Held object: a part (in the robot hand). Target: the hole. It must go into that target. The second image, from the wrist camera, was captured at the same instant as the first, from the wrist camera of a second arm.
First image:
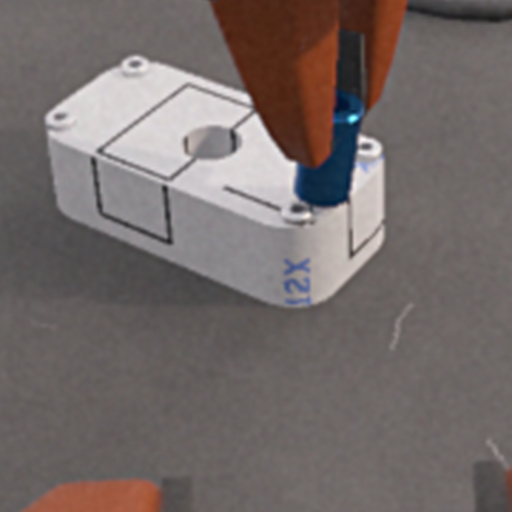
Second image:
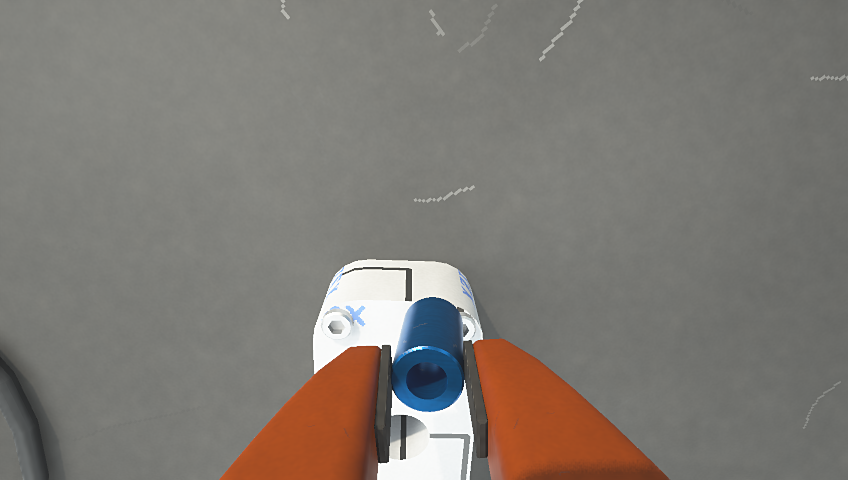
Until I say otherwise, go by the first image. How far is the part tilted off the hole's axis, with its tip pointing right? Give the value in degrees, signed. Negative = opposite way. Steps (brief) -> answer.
Tip at (321, 190)
20 mm back along its center line: (333, 108)
If it were straight, that would be at (319, 109)
The difference has a component of 13.7 px right
At about 5.05 px/mm, that's 13.7 / 5.05 = 2.7 mm
Its tail end leans asin(2.7 / 20) = 8° that way, so its tip points left
Final answer: -8

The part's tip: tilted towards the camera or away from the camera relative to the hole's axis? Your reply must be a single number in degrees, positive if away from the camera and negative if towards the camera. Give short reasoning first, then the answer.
Tip at (321, 190)
20 mm back along its center line: (333, 108)
If it were straight, that would be at (319, 109)
The difference has a component of 0.8 px away from the camera
At about 2.8 px/mm, that's 0.8 / 2.8 = 0.3 mm
Its tail end leans asin(0.3 / 20) = 1° that way, so its tip points towards the camera
Final answer: -1

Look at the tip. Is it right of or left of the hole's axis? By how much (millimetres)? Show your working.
Tip at (321, 190), hole at (211, 142)
Gap along the axis ≈ 3.6 mm
Pushed straight in, it lands at (322, 204)
Its miss has a component of 107.1 px right
Scale that way ≈ 4.7 px/mm
Offset = 107.1 / 4.7 = 22.8 mm
Final answer: Right, 22.8 mm

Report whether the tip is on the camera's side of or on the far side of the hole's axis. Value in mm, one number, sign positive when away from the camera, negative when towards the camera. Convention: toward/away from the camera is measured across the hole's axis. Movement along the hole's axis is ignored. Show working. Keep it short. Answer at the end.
The first image: tip at (321, 190), hole at (211, 142)
The second image: tip at (433, 324), hole at (400, 437)
Let g be the gap along the axis, d the offset away from the first image's camera, and s the offset to the right in the first image
s ≈ 22.8 mm
In the first image it looks -11.6 mm out along the axis: 0.82 g + 0.57 d - 0.02 s = -11.6
In the second image it looks 6.0 mm across the axis (right is positive): -0.8 d - 0.61 s = 6.0
Solving: g = 3.7 mm, d = -24.9 mm
Final answer: -24.9
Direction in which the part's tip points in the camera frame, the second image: [0.07, -0.26, 0.96]
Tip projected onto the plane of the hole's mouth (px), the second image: (432, 315)

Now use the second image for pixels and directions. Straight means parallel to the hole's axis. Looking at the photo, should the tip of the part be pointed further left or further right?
It should be pointed further left.
